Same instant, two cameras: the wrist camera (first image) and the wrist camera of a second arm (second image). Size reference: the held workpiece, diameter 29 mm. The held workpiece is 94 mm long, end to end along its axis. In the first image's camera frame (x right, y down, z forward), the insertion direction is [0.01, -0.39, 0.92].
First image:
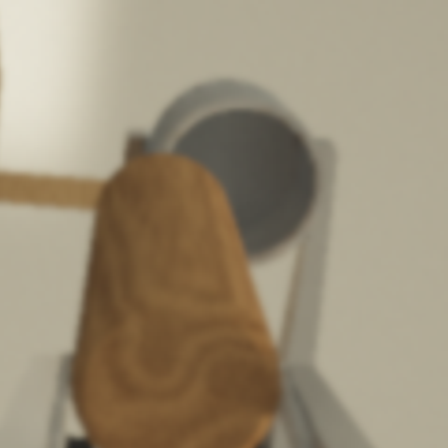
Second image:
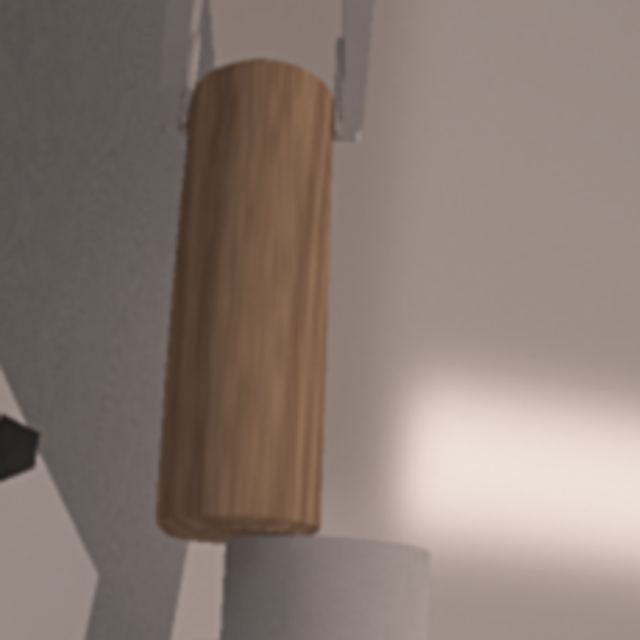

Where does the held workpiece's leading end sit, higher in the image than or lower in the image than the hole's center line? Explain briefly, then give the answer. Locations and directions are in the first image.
Tip at [161, 217], hole at [239, 184]
Gap along the axis ≈ 0.3 mm
Pushed straight in, it lands at [161, 216]
Its miss has a component of 33.3 px down in the image
Scale that way ≈ 4.5 px/mm
Offset = 33.3 / 4.5 = 7.4 mm
Answer: Lower
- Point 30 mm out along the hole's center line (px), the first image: [255, 219]
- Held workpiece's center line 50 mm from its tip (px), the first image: [168, 289]
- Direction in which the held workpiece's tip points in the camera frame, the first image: [0.02, -0.39, 0.92]
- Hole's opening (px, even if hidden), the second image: [327, 548]
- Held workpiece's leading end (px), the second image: [237, 537]
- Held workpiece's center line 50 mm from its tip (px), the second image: [251, 275]
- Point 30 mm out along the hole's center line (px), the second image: [334, 393]
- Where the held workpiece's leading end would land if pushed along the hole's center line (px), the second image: [237, 539]

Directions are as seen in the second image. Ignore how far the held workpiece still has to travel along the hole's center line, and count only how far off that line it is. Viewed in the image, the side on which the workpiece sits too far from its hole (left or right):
Left

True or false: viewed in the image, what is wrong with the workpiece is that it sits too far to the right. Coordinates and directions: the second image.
False
